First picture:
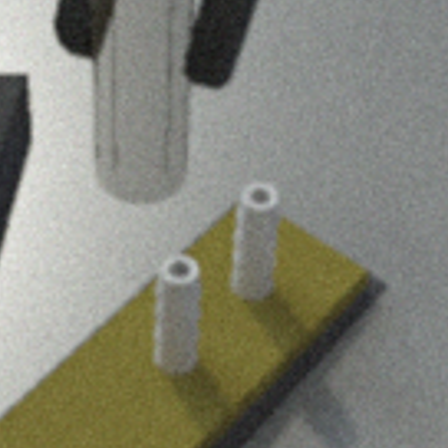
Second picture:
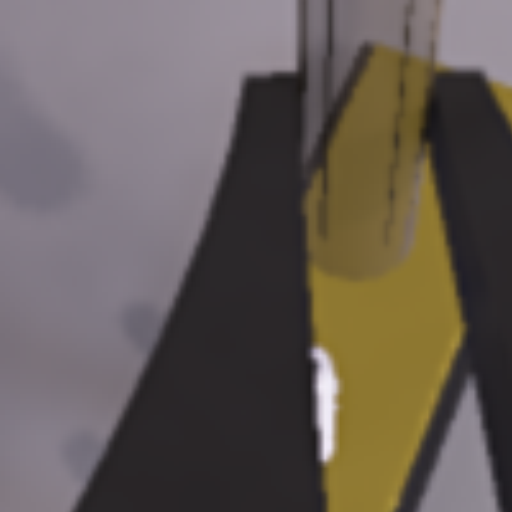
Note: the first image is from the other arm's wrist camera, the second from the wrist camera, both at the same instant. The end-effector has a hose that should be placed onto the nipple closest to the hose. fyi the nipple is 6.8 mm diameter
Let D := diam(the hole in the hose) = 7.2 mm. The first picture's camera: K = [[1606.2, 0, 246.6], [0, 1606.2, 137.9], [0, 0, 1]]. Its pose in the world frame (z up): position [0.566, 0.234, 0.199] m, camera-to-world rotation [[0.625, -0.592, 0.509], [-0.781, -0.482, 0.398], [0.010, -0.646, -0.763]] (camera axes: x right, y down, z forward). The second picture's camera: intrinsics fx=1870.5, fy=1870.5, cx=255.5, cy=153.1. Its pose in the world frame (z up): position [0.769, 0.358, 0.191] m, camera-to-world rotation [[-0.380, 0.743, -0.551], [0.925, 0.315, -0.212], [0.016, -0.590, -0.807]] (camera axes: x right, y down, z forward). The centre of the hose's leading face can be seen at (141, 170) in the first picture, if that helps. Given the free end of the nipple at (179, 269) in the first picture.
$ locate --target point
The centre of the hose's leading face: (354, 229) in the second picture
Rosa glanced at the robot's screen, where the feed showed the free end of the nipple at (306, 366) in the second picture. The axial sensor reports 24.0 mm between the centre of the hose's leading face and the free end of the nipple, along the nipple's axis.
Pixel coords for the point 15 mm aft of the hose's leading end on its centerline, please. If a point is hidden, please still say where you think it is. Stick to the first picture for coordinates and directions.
(141, 92)
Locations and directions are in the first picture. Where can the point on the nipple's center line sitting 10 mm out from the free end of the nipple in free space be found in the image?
(181, 225)
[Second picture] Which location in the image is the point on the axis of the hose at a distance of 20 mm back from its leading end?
(362, 122)
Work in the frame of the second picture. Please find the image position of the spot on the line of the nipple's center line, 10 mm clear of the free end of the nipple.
(307, 326)
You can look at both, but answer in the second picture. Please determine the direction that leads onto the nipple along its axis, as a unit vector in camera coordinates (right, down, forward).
[0.01, 0.54, 0.84]
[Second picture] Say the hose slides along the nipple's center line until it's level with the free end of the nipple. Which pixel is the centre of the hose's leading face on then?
(347, 334)
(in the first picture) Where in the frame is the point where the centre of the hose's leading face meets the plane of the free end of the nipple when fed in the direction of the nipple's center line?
(139, 281)
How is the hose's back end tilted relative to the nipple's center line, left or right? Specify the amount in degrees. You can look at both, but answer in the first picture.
0 deg
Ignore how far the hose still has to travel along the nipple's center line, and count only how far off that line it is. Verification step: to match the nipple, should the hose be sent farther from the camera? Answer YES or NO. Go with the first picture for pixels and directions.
YES
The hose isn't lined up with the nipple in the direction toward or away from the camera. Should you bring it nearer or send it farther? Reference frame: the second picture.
Nearer
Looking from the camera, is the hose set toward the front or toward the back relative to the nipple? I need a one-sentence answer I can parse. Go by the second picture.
It is set toward the back.
